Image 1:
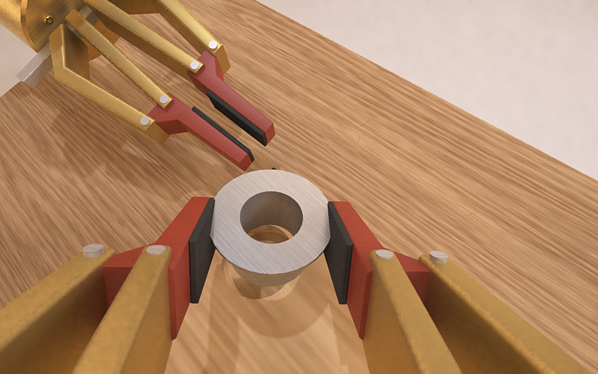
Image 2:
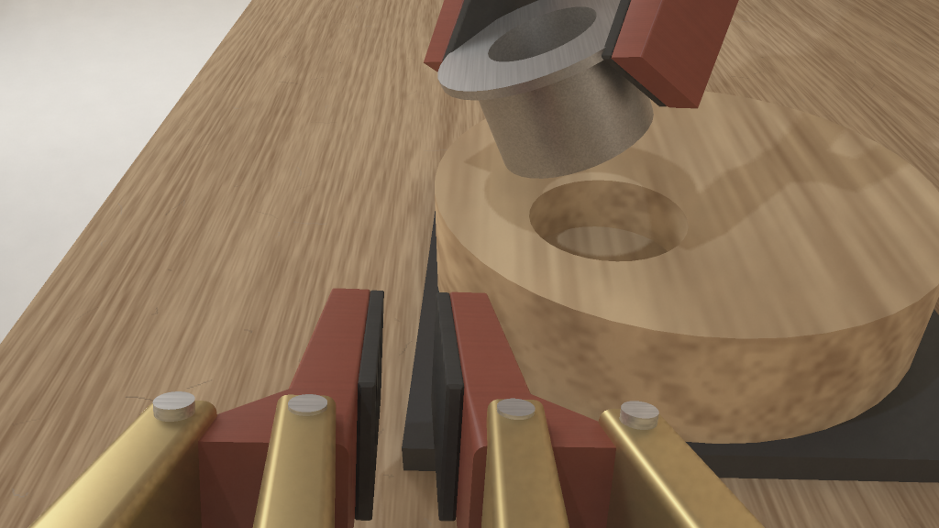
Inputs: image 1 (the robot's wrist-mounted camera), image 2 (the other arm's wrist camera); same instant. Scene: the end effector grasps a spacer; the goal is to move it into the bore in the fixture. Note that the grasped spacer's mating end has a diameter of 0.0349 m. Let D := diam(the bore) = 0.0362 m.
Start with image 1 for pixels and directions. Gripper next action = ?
Swing the spacer's rear end 15 degrees to the left and 15 degrees toward the bottom of the picture, pivoting on its leading end. Shift the spacer 10.3 mm to the left and 0.8 mm toward the bottom of the picture. Then guide it straight in.
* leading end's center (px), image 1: [269, 248]
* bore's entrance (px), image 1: [257, 259]
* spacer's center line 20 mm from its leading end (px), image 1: [271, 222]
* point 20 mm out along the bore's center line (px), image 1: [245, 249]
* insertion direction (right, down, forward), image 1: [0.17, 0.40, 0.90]
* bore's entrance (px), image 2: [607, 217]
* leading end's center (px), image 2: [576, 134]
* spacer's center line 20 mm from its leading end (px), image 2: [548, 53]
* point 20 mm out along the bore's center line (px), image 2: [616, 138]
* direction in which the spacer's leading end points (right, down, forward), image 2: [0.37, 0.77, 0.52]
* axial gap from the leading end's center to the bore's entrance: 17.7 mm
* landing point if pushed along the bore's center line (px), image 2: [571, 202]
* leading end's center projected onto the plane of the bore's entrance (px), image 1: [278, 257]
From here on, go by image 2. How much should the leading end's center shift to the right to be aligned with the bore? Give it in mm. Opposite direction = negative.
8.7
